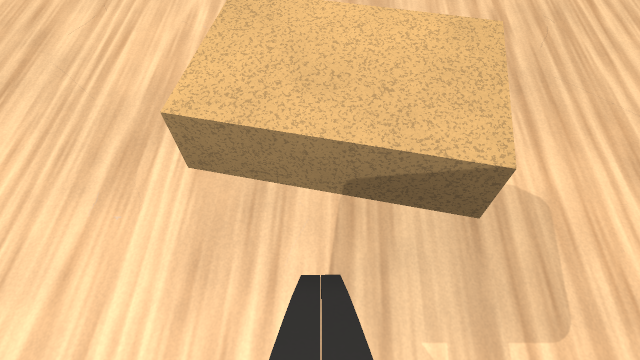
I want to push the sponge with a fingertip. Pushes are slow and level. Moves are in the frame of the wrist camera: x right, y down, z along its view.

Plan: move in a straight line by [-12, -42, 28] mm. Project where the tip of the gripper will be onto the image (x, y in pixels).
[278, 114]

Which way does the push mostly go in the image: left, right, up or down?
up

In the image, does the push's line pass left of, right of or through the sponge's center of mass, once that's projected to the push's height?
Left of it

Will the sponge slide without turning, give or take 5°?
No

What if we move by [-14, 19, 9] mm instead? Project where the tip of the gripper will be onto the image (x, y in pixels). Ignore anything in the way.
[262, 352]

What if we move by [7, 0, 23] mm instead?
[346, 261]
